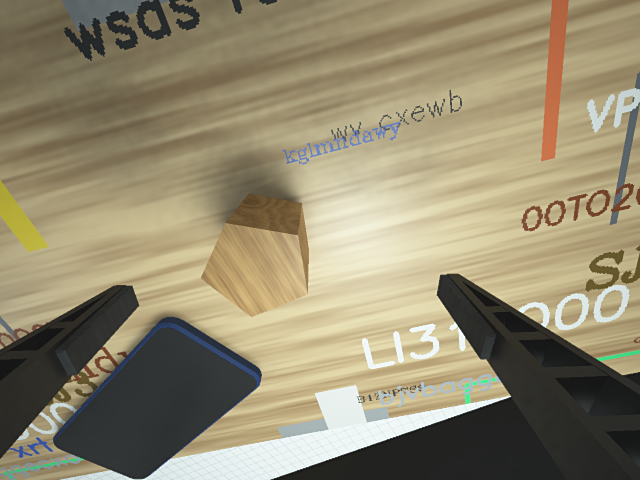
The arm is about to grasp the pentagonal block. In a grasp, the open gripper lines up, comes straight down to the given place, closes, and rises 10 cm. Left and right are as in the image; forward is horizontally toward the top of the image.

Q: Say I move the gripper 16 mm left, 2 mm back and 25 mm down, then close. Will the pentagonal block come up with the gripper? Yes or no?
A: Yes
